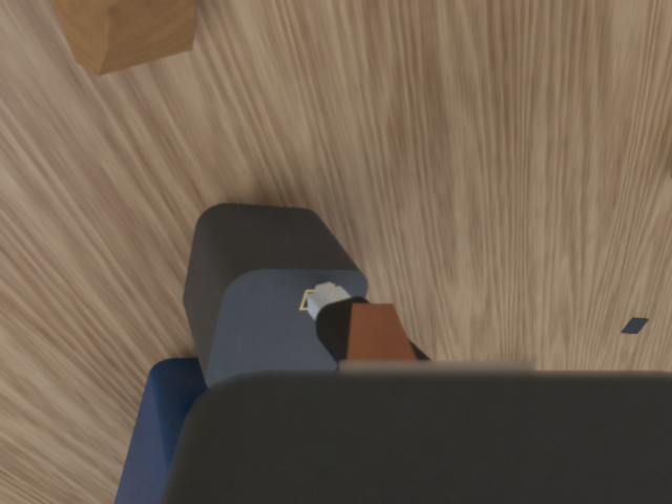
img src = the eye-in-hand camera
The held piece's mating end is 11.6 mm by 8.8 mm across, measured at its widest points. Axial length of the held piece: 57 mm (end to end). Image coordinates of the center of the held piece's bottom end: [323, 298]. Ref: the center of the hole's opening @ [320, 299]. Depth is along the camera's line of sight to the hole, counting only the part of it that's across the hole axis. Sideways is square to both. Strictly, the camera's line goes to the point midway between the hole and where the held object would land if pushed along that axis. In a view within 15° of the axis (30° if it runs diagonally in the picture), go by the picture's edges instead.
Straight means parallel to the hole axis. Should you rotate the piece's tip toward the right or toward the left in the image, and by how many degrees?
Toward the right, 6°
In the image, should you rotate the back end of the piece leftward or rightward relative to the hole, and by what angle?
Leftward, 6°
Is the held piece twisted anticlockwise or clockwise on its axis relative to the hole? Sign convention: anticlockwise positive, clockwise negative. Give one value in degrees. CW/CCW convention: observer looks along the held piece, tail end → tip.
16
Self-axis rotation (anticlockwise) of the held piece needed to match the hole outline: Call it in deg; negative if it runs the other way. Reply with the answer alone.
-16
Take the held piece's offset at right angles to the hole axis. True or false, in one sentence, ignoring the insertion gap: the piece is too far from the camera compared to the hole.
False, it is not too far from the camera.
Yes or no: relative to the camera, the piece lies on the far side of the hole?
No
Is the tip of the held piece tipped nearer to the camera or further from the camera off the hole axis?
further
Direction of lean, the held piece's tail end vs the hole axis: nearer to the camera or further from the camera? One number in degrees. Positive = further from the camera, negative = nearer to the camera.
-12
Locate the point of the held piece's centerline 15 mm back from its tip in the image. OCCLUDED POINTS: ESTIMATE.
[342, 319]
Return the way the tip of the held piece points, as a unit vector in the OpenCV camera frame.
[-0.40, -0.34, 0.85]
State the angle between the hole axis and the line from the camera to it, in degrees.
46 degrees
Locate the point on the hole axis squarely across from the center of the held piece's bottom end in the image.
[326, 309]
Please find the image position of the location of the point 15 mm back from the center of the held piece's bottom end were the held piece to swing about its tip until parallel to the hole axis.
[342, 328]
